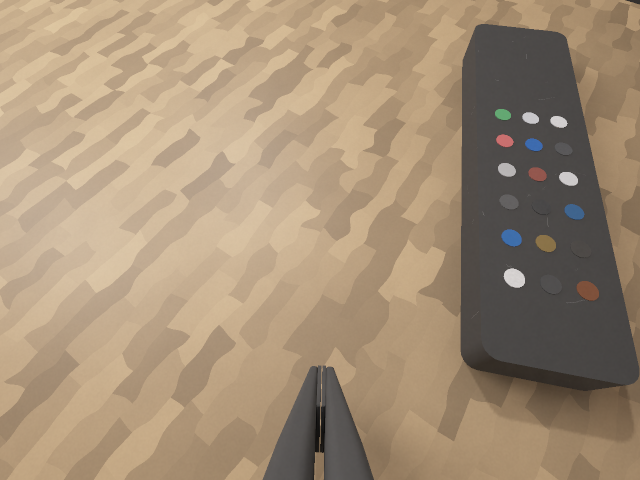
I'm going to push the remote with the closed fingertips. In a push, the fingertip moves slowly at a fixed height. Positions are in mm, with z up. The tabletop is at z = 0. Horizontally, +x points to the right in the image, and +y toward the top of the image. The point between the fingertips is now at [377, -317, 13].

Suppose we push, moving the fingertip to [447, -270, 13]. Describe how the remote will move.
It slides, and turns counterclockwise by about 10° (seen from above).

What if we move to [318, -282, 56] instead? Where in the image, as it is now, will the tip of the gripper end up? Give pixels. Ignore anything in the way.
[89, 220]

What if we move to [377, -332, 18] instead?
[321, 443]
